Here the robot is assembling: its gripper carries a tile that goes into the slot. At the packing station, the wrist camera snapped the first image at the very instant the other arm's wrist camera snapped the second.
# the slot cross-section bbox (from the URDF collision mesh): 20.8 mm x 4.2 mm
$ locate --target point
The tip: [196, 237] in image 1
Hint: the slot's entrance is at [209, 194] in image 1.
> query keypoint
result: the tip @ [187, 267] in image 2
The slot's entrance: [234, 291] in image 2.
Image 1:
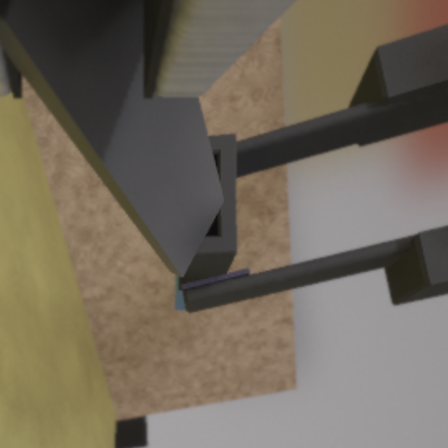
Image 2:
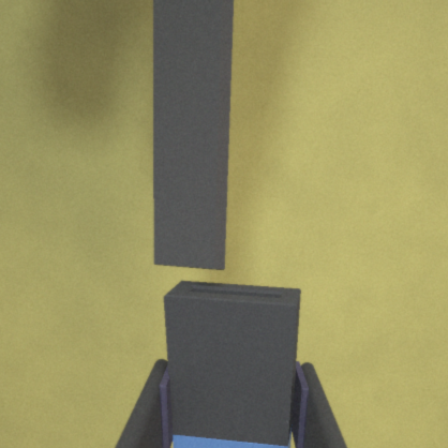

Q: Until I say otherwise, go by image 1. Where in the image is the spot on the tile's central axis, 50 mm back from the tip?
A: [149, 132]
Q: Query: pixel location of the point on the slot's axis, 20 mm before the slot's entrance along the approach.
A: [218, 153]
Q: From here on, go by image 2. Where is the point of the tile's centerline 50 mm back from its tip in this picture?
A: [191, 21]
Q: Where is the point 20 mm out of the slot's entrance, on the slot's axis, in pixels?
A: [235, 198]
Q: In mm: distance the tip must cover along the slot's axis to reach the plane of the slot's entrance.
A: 4.0 mm
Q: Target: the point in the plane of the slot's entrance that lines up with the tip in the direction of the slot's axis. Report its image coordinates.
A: [188, 283]
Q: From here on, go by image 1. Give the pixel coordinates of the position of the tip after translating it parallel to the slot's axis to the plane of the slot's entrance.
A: [195, 242]
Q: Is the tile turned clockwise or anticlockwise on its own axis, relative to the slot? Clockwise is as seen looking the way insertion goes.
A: clockwise
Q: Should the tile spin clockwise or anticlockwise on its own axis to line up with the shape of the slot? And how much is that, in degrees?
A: anticlockwise, 30°
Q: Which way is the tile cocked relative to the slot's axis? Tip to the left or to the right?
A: right
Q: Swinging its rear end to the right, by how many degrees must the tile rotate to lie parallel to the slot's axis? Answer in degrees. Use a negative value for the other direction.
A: 12
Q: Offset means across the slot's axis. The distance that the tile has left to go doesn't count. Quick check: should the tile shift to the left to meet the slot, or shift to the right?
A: It should shift to the right.
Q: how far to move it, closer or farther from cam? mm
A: farther, 12.4 mm
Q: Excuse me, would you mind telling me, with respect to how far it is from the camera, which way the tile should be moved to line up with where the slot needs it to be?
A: Farther from the camera
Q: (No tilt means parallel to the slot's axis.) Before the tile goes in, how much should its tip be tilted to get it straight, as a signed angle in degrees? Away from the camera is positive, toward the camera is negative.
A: -3°
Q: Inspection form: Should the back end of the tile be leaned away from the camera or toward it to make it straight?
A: The back end should be leaned 3° away from the camera.
